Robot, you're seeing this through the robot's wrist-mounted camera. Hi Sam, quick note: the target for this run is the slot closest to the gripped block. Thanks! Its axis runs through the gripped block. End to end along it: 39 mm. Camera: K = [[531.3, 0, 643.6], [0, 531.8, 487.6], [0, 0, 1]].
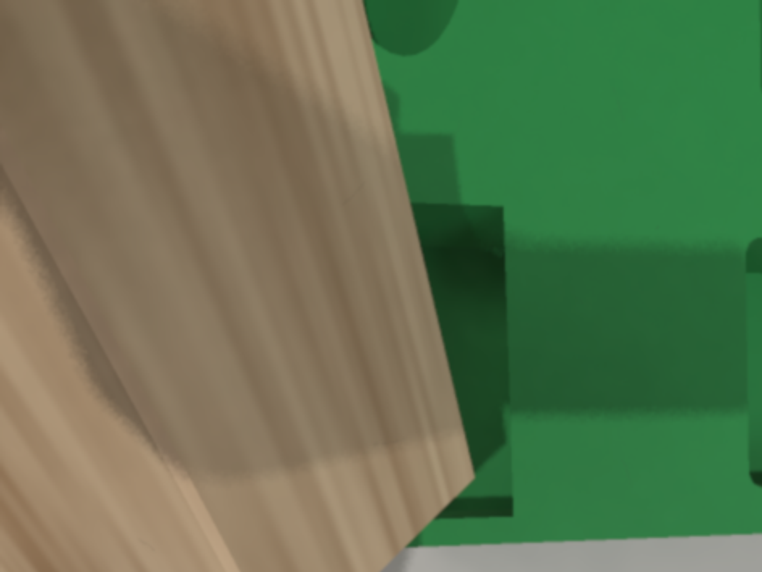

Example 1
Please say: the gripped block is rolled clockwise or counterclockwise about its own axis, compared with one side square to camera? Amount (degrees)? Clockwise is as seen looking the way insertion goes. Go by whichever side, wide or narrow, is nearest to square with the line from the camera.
Clockwise, 8°
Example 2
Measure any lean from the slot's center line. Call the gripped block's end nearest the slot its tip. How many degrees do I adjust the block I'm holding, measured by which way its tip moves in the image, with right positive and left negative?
-18°
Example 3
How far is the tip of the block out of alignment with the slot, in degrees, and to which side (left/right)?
18 degrees, right
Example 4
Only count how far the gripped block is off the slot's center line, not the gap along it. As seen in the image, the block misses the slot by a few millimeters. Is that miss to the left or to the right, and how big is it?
To the left, 3.8 mm
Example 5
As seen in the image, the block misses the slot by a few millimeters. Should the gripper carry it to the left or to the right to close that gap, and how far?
To the right, 3.8 mm
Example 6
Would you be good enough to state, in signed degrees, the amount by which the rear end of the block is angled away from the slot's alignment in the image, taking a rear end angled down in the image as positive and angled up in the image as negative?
+27°
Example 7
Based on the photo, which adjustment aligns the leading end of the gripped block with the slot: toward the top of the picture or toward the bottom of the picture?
Down
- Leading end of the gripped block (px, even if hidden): (323, 282)
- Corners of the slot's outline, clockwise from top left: (310, 198), (503, 206), (513, 516), (325, 522)
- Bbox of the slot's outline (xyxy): [310, 198, 513, 522]
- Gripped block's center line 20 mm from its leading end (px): (187, 312)
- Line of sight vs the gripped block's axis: 42°
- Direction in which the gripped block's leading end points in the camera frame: [0.21, -0.49, 0.85]
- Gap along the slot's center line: 28.5 mm
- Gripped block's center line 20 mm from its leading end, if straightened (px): (228, 213)
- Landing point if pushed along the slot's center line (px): (394, 333)
